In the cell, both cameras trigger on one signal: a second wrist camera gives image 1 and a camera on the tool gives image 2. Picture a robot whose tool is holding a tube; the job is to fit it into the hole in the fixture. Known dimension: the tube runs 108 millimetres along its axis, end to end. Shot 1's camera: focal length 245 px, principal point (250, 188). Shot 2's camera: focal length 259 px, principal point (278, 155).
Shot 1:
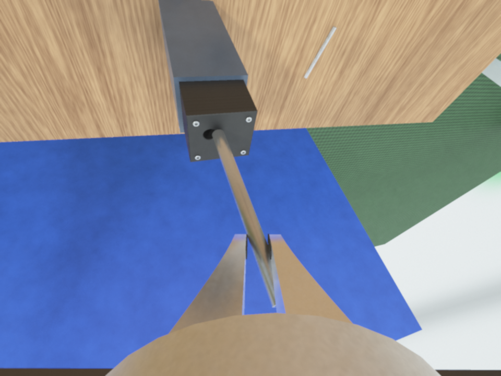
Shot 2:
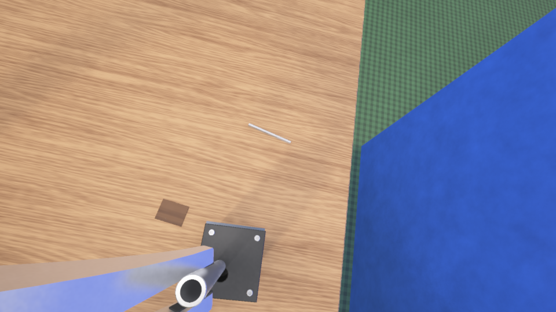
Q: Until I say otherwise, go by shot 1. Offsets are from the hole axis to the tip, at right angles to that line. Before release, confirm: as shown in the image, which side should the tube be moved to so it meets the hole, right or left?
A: Left

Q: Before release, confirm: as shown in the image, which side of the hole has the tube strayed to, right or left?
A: Right

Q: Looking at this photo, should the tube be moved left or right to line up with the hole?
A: It should be moved left.

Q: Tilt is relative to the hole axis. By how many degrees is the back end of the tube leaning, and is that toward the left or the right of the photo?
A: 2.7°, toward the right.

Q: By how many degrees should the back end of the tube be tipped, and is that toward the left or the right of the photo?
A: 2.7°, toward the left.
